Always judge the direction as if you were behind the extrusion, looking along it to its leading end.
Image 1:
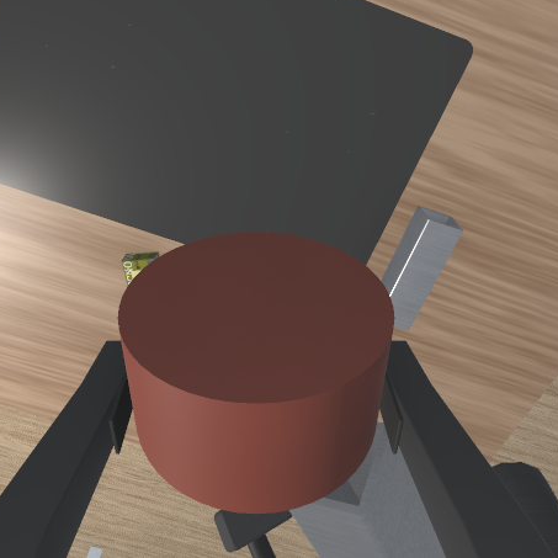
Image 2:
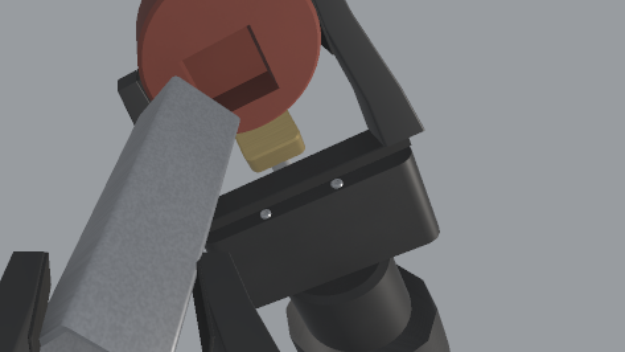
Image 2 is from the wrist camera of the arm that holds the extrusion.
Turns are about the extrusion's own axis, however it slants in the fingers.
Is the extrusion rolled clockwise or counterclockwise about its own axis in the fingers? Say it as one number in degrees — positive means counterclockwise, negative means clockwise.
-27
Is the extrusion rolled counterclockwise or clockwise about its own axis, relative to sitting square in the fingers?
Clockwise
